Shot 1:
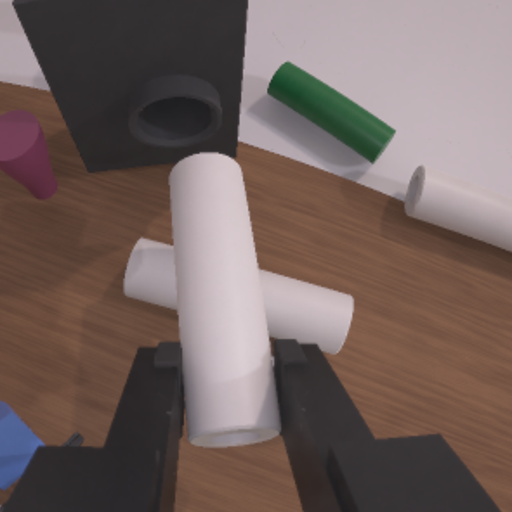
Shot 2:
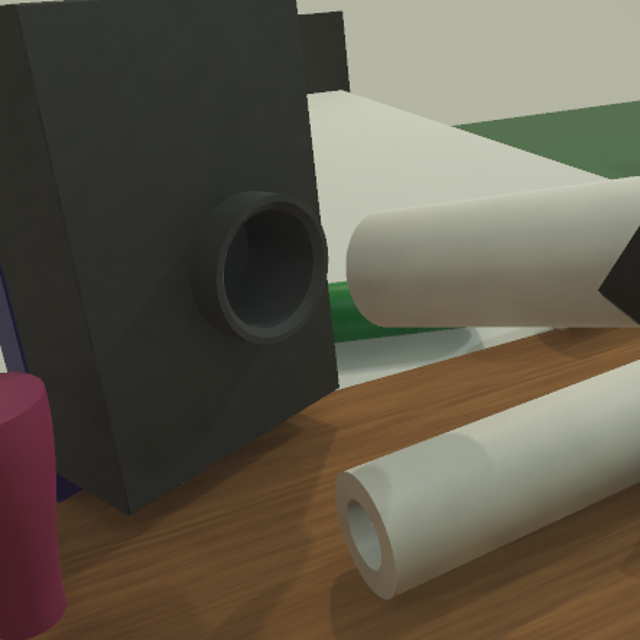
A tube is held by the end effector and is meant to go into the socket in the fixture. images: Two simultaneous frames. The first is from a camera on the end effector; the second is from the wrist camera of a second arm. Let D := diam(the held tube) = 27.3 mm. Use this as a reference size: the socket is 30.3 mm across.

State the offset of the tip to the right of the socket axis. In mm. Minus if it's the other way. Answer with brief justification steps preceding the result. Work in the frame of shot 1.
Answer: Tip at [205, 177], socket at [175, 123]
Gap along the axis ≈ 27.9 mm
Pushed straight in, it lands at [199, 118]
Its miss has a component of 23.7 px to the right
Scale that way ≈ 2.5 px/mm
Offset = 23.7 / 2.5 = 9.5 mm
So: +9.5
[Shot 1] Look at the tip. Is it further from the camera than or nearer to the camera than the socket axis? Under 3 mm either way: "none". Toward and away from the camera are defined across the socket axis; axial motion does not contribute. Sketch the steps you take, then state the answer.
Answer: Shot 1: tip at [205, 177], socket at [175, 123]
Shot 2: tip at [386, 269], socket at [276, 270]
Let g be the gap along the axis, d the offset away from shot 1's camera, and s the offset to the right in shot 1
s ≈ 9.5 mm
In shot 1 it looks 21.6 mm out along the axis: 0.81 g + 0.59 d - 0.02 s = 21.6
In shot 2 it looks -5.7 mm across the axis (down is positive): 0.89 d - 0.46 s = -5.7
Solving: g = 28.0 mm, d = -1.5 mm
So: none
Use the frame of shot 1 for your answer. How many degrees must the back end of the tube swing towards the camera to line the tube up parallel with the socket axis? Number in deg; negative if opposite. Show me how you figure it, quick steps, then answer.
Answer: If it were straight, the tube would be seen about 61° from end-on
It's seen about 49° from end-on
Its back end leans 61 - 49 = 12° nearer to the camera, so its tip points further from the camera
So: -12
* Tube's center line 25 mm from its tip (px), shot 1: [212, 231]
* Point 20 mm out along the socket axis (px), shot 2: [335, 282]
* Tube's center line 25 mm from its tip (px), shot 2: [473, 263]
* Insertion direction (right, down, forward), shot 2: [-0.76, -0.15, 0.63]
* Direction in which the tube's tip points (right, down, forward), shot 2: [-0.73, 0.04, 0.68]
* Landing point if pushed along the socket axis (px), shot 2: [302, 253]
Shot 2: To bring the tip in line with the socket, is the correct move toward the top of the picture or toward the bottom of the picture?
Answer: Down
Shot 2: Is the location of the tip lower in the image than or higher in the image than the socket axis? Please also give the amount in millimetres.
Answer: Higher, 5.5 mm
